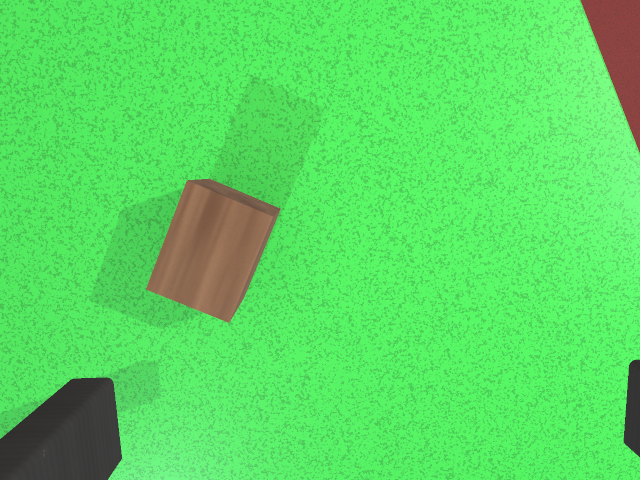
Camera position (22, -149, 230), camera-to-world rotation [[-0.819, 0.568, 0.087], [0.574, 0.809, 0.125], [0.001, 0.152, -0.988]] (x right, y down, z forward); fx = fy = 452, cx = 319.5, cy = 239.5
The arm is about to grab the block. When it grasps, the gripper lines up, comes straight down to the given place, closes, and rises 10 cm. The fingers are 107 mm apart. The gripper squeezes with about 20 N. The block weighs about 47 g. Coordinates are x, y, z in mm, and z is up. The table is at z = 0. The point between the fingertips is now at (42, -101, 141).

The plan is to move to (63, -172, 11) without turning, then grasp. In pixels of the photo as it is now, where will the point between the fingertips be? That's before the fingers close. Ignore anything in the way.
(221, 180)

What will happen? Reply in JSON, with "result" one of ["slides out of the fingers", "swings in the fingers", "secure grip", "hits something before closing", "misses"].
{"result": "slides out of the fingers"}

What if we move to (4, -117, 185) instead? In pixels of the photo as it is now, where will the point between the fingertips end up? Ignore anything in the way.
(630, 324)

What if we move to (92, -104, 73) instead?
(232, 381)
